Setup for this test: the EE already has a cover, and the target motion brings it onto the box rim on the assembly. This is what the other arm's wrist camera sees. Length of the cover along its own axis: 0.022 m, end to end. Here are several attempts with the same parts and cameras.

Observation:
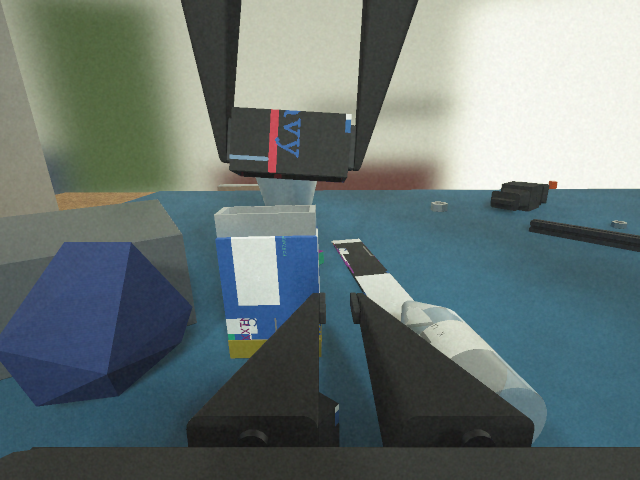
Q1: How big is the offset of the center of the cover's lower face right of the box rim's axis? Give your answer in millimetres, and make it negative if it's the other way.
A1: 9.8
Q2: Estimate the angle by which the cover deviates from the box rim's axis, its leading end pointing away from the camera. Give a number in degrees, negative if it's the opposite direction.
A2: -14
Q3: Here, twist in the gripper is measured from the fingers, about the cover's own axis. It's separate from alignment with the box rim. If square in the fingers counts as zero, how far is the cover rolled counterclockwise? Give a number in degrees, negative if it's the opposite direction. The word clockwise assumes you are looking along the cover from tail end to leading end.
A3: 0
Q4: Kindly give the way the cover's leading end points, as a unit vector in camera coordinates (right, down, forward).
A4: [-0.06, 1.00, 0.06]

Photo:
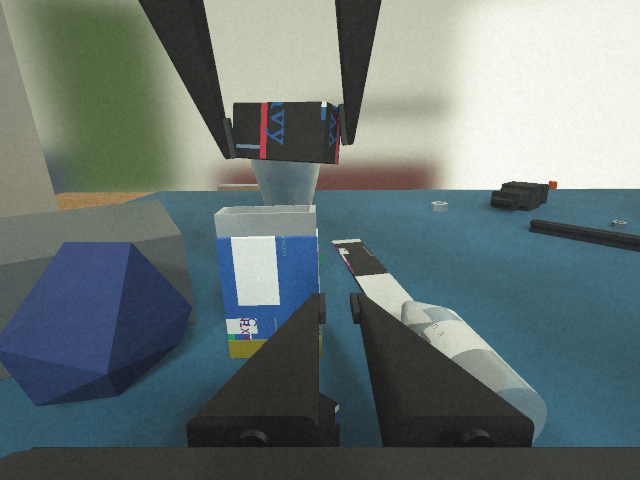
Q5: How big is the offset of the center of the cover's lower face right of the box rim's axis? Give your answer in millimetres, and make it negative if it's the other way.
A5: 8.8
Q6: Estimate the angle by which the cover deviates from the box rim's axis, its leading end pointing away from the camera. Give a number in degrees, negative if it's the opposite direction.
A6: -6
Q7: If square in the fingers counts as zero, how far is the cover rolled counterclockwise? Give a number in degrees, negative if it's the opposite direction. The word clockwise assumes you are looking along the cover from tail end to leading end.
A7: -22
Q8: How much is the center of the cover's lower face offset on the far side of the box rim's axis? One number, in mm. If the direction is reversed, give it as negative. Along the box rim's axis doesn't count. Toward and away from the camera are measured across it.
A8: 18.1
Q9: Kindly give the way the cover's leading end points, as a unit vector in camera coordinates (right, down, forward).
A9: [-0.07, 0.98, 0.21]

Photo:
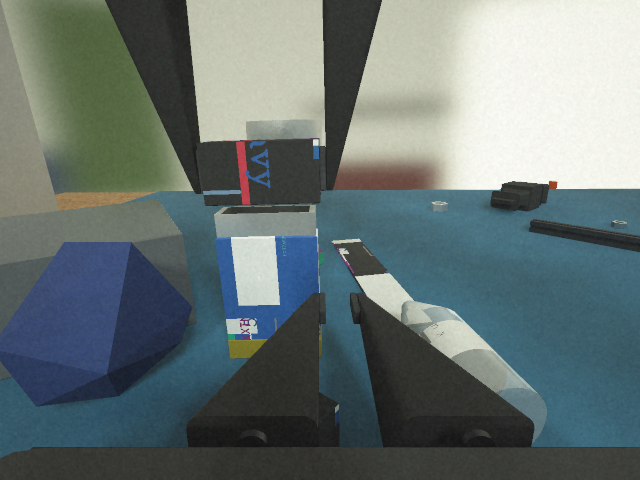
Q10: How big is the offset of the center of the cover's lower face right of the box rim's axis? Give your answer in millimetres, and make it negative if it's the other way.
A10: 0.0
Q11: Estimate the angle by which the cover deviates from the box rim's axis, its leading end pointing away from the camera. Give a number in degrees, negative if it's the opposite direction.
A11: 0
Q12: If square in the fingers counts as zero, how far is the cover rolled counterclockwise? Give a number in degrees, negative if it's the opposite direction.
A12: 0
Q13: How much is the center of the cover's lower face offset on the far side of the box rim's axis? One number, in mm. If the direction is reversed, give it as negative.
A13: 0.0
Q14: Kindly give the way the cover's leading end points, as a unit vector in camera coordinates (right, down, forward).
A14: [0.03, 0.95, 0.32]

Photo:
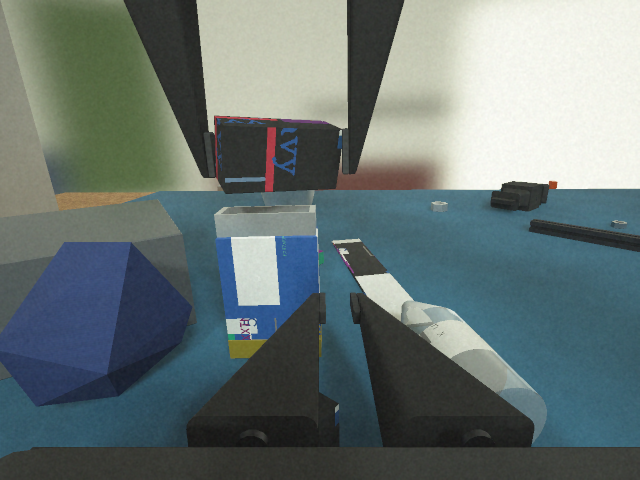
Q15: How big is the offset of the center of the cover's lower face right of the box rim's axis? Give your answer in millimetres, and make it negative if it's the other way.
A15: 4.5
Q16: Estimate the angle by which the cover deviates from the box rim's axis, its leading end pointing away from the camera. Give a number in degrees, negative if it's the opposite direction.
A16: 10
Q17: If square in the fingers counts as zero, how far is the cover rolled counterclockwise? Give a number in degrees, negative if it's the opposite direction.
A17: 25
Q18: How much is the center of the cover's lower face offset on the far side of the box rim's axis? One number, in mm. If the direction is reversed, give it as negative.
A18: -1.3
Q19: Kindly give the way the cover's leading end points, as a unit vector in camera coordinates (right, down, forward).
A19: [-0.12, 0.88, 0.46]
